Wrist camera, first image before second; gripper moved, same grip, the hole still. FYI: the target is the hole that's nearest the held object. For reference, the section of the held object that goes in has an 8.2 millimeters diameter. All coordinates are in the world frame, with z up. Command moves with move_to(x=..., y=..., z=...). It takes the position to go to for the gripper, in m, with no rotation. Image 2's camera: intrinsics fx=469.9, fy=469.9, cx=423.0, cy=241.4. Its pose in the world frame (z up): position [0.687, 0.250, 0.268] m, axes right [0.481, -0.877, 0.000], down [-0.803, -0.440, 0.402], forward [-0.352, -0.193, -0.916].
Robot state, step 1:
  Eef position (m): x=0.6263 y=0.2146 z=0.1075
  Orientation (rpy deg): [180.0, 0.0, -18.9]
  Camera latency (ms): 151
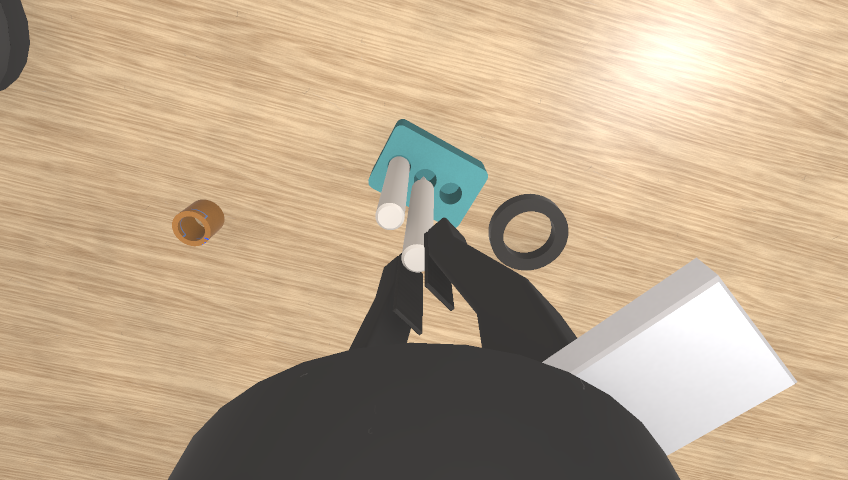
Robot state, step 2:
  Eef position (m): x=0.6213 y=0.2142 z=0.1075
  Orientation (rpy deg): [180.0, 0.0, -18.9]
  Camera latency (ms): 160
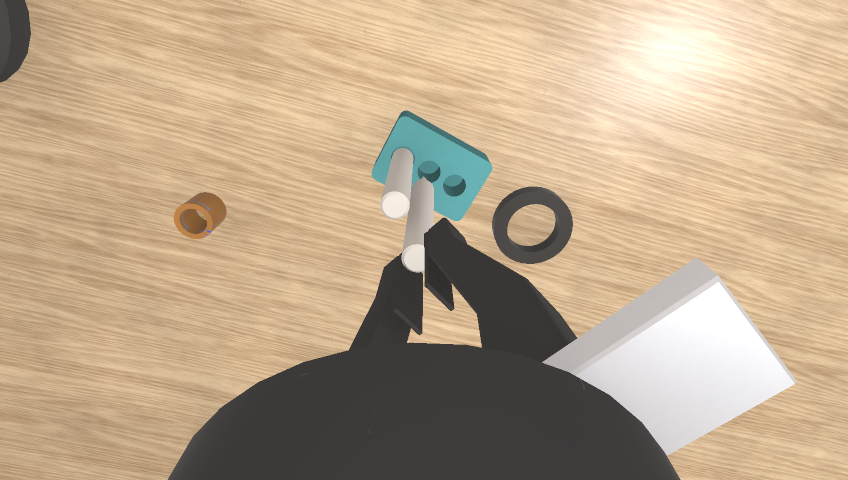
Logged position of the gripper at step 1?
x=0.6263 y=0.2146 z=0.1075
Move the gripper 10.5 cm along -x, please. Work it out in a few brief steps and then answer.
Now at x=0.6213 y=0.2142 z=0.1075
Move by x=-0.1050 y=0.0000 z=0.0000
x: 0.6213 - 0.1050 = 0.5163
y: 0.2142 + 0.0000 = 0.2142
z: 0.1075 + 0.0000 = 0.1075
Answer: move_to(x=0.5163, y=0.2142, z=0.1075)
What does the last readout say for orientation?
[180.0, 0.0, -18.9]
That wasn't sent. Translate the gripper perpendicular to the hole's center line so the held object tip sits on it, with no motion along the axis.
move_to(x=0.6256, y=0.2133, z=0.1075)
